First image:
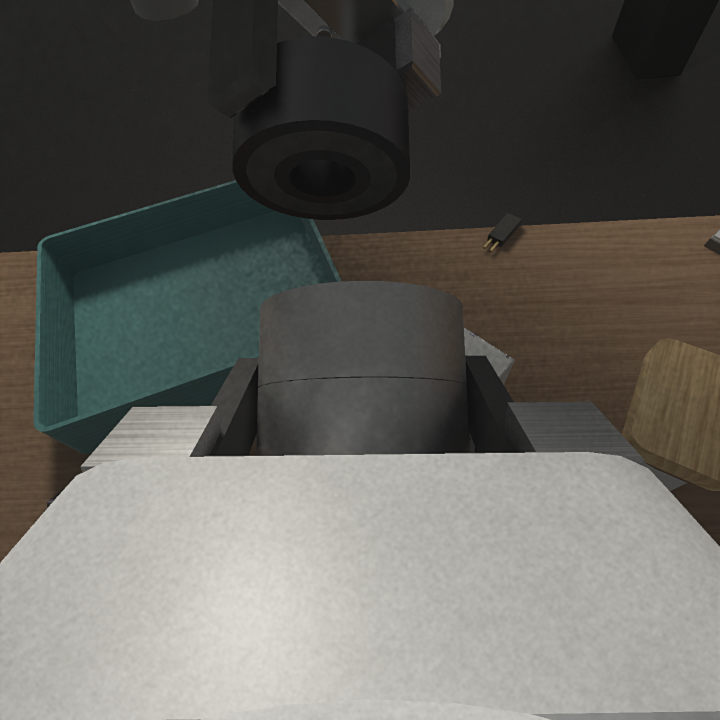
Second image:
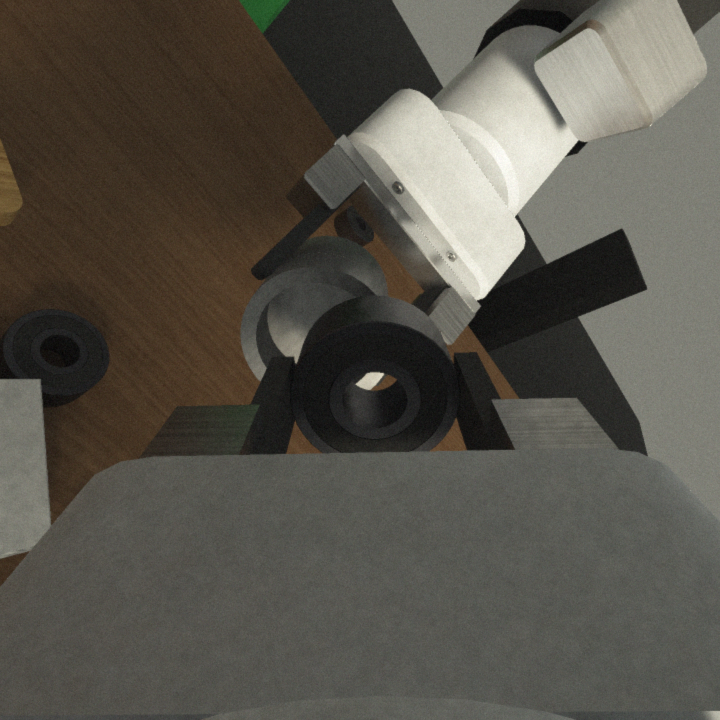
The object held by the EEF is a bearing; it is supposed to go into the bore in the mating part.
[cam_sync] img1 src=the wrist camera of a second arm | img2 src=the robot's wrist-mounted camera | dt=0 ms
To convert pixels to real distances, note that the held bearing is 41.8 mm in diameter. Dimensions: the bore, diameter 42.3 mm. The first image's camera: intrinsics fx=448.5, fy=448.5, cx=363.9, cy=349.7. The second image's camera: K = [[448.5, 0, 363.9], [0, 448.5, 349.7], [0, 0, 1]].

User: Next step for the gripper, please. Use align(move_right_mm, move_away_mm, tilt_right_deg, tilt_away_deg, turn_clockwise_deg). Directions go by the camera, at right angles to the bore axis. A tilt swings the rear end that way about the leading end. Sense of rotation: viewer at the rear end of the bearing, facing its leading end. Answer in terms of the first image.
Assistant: align(9.6, 17.5, 0, 0, 0)
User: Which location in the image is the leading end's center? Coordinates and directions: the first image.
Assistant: (322,179)
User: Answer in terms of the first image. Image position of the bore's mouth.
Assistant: (361,313)
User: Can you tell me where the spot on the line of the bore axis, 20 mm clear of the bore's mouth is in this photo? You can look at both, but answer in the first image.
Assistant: (360,243)
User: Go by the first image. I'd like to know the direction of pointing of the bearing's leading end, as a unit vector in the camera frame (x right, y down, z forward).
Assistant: [0.01, 0.98, -0.18]
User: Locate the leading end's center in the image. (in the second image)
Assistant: (374,366)
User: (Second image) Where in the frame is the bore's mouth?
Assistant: (317,342)
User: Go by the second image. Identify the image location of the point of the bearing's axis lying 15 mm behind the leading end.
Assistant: (374,392)
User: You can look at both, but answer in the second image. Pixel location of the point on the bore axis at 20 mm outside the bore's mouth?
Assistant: (310,368)
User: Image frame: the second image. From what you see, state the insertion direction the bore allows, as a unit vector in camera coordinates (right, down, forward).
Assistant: [0.01, -0.42, 0.91]
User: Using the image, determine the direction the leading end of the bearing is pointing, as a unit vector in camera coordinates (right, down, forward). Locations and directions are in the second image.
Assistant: [0.01, -0.42, 0.91]
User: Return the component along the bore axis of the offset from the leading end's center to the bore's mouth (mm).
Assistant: 28.4 mm
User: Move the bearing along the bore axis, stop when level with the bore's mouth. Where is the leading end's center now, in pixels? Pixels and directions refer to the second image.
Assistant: (373,328)
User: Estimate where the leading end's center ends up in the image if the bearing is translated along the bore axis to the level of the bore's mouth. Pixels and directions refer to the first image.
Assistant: (322,293)
